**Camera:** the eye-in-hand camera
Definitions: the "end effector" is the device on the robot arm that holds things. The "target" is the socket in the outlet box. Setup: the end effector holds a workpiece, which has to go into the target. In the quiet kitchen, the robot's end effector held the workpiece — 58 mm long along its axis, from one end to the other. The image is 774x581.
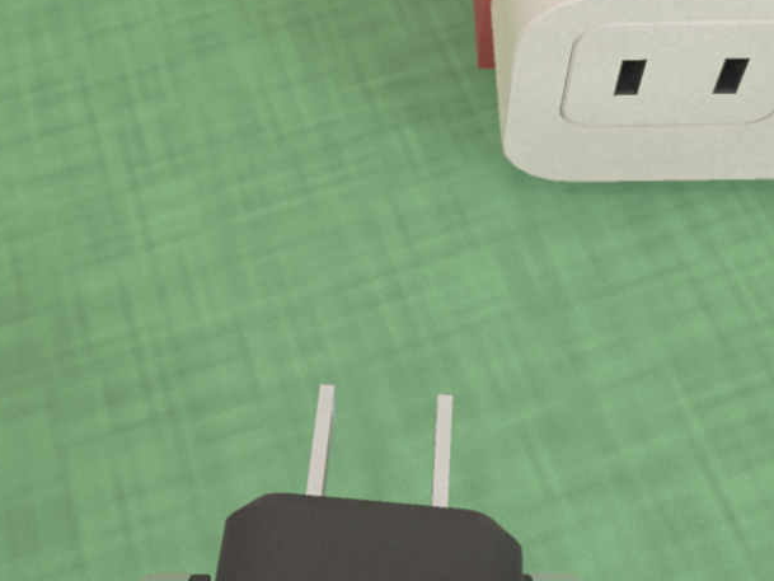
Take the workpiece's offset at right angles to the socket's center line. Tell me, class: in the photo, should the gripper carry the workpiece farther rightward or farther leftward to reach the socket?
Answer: It should carry it farther rightward.
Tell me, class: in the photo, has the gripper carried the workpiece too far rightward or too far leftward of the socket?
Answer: It has carried it too far leftward.
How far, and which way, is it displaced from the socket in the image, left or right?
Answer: 37.7 mm left
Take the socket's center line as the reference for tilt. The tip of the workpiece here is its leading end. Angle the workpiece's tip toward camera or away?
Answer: toward
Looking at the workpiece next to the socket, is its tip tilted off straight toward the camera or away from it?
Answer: Its tip is tilted off away from the camera.
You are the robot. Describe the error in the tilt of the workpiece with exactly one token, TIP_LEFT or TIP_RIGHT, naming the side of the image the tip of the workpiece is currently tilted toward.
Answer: TIP_RIGHT
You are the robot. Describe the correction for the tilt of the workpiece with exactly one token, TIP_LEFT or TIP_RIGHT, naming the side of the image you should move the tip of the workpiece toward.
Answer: TIP_LEFT
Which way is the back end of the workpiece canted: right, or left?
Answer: It's canted left.
